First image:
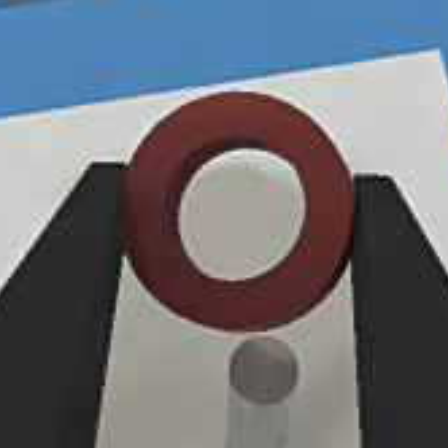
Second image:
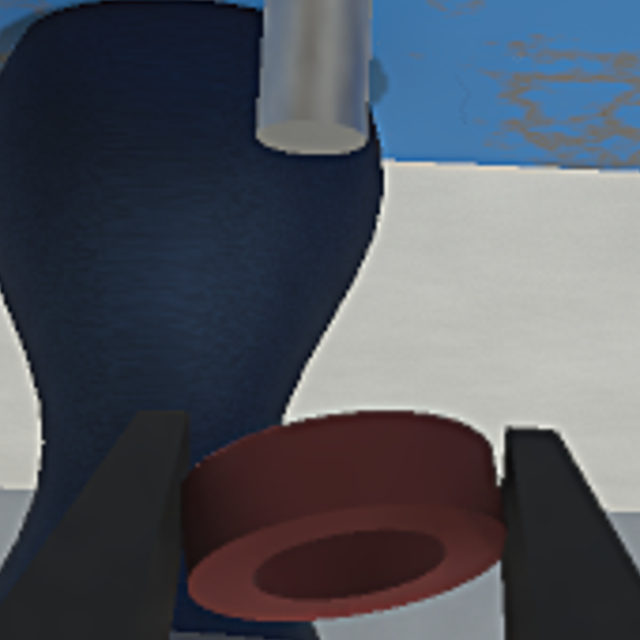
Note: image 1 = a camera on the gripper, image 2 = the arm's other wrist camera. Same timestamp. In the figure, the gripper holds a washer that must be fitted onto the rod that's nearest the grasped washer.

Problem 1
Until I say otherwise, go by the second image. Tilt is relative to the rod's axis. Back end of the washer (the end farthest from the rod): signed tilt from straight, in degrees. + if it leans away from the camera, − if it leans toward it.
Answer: -13°
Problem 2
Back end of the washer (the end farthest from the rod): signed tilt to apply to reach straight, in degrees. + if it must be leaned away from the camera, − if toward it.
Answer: 13°
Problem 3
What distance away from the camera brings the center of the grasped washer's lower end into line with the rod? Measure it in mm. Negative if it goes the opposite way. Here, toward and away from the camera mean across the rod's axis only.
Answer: -7.8
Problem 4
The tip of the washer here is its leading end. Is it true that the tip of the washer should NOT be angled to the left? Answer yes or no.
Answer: yes
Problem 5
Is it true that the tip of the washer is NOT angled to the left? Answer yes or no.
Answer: no
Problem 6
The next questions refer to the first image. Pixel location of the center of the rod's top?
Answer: (263,370)
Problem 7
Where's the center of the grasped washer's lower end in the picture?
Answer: (245,217)
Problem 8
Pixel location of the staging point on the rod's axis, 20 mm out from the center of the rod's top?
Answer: (271,304)
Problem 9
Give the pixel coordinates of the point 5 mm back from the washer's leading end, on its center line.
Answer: (235,208)
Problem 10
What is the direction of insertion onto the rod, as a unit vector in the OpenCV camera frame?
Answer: [-0.02, 0.49, 0.87]
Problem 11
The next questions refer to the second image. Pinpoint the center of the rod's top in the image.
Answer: (311,138)
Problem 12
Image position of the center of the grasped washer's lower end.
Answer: (335,474)
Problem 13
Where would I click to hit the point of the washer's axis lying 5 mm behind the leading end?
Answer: (347,554)
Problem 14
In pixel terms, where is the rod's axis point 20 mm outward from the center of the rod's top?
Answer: (293,478)
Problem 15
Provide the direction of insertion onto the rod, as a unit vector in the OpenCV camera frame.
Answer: [0.04, -0.95, 0.29]
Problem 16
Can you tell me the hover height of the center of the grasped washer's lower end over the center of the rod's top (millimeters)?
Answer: 18.5
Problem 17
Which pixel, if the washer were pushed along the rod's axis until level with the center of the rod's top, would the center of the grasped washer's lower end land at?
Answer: (349,178)
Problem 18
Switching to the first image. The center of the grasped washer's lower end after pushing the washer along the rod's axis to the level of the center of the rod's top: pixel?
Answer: (242,286)
